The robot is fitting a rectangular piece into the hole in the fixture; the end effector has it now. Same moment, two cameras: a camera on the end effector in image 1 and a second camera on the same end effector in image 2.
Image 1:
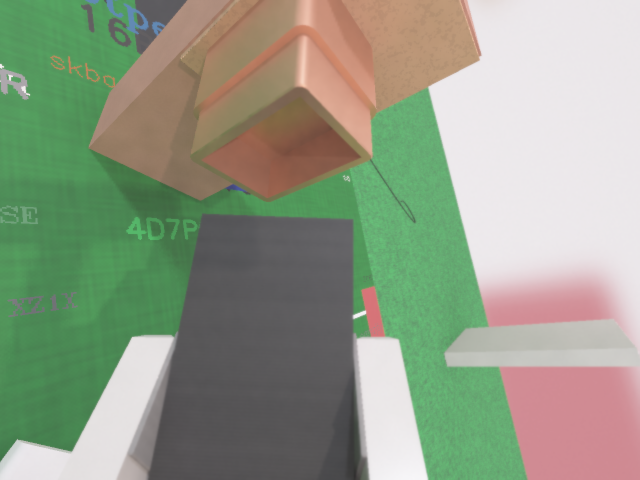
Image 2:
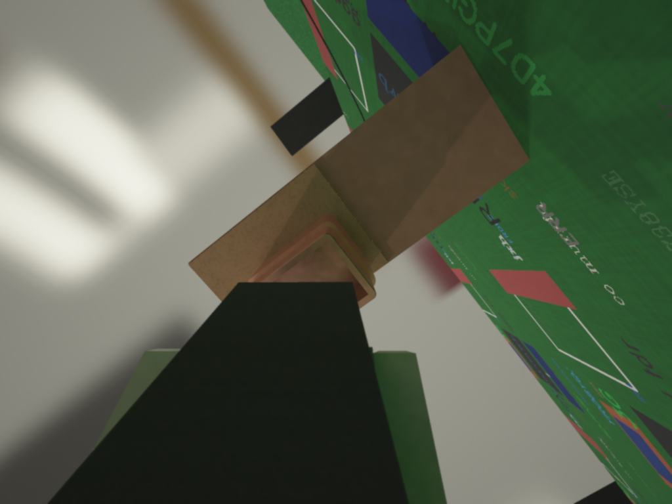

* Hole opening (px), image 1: [280, 158]
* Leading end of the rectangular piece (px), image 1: [282, 236]
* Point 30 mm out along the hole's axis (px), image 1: [272, 250]
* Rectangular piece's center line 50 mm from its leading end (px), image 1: [263, 445]
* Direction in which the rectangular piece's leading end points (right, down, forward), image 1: [0.04, -0.92, 0.38]
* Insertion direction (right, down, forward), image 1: [0.02, -0.92, 0.40]
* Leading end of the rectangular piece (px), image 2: [296, 317]
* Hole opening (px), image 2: [308, 297]
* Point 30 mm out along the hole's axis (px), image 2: [301, 331]
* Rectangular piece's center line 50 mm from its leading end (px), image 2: [271, 429]
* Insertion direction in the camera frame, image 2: [-0.01, -0.23, 0.97]
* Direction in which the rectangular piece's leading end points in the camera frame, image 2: [-0.03, -0.22, 0.98]
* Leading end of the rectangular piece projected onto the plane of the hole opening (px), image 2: [303, 291]
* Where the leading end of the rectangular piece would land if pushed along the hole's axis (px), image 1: [288, 163]
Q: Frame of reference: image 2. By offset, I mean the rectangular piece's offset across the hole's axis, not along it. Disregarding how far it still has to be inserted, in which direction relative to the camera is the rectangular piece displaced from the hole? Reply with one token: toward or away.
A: toward
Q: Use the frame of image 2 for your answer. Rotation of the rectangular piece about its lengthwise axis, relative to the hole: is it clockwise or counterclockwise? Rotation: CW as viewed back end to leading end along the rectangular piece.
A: Clockwise
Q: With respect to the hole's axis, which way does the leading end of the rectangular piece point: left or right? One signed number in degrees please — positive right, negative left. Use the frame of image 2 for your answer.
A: -1
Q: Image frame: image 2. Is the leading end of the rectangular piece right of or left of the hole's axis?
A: Left
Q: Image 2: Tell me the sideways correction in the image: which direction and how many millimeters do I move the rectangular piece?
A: Right, 3 mm
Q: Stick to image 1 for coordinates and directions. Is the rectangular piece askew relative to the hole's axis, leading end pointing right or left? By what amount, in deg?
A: Right, 1°
